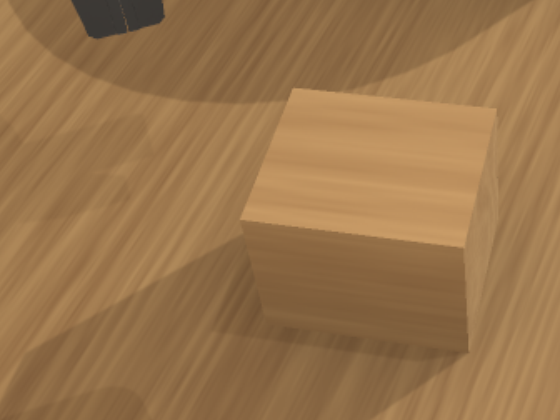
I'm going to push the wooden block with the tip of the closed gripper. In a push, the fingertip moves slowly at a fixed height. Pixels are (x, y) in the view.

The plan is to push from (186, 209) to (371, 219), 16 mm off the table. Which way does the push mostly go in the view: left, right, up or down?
right

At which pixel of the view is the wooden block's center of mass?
(379, 218)

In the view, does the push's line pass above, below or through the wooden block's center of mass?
Through it

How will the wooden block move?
It slides along with almost no turn.
